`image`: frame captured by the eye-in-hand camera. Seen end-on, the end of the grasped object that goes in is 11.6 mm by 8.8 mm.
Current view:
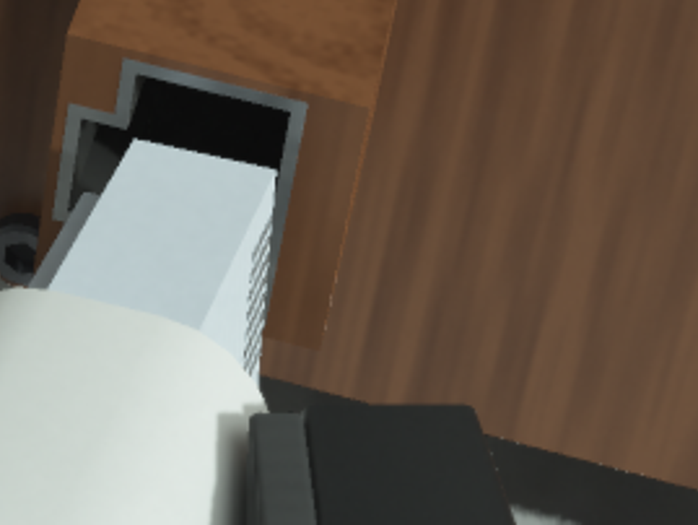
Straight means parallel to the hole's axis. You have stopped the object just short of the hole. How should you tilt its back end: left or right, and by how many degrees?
Right, 6°
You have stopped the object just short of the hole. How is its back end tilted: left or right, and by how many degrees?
Left, 6°
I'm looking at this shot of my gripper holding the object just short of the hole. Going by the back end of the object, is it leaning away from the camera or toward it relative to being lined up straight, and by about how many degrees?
Toward the camera, 7°
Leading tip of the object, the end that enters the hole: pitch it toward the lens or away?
Toward the lens
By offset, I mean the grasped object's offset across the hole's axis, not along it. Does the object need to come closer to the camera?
Yes.
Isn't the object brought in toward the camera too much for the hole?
No
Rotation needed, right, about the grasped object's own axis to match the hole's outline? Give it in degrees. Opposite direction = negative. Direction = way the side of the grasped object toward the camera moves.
6
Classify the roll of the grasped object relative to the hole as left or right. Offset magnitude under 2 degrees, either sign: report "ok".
Left
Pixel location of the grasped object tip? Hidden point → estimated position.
(197, 262)
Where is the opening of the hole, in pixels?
(195, 195)
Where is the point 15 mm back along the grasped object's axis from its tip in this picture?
(100, 456)
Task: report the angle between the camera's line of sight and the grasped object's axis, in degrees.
36 degrees
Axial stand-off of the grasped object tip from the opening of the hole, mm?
3.6 mm
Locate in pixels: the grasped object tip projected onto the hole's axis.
(180, 244)
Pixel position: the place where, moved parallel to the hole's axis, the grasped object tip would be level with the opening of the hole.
(212, 212)
